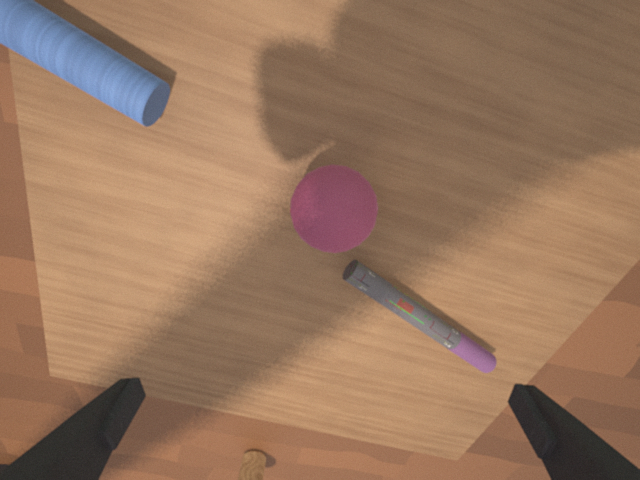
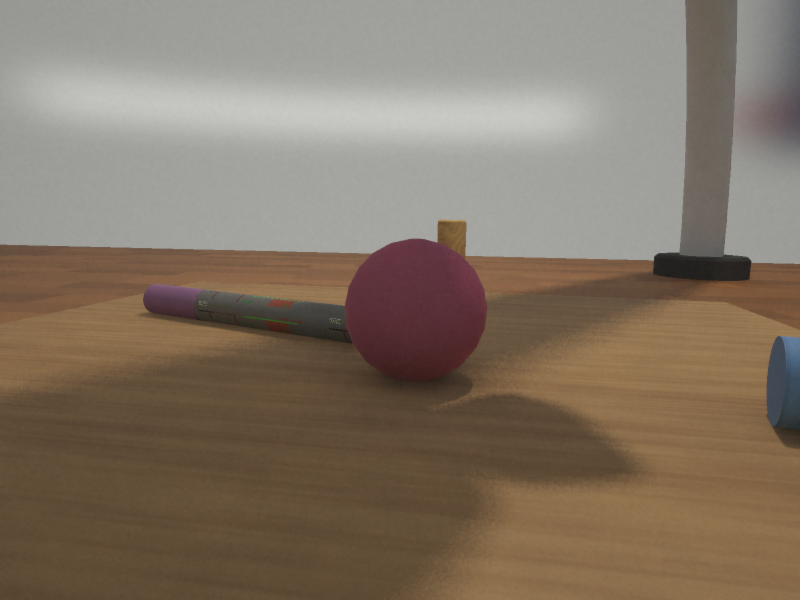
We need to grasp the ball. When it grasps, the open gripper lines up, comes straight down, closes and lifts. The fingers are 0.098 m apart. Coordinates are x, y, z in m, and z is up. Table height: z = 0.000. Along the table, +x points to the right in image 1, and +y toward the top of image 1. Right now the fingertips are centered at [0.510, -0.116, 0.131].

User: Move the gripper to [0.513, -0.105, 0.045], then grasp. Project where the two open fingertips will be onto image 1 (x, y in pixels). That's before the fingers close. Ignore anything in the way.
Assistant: [233, 218] and [433, 220]

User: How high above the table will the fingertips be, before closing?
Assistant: 0.045 m

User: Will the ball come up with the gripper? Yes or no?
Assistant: No
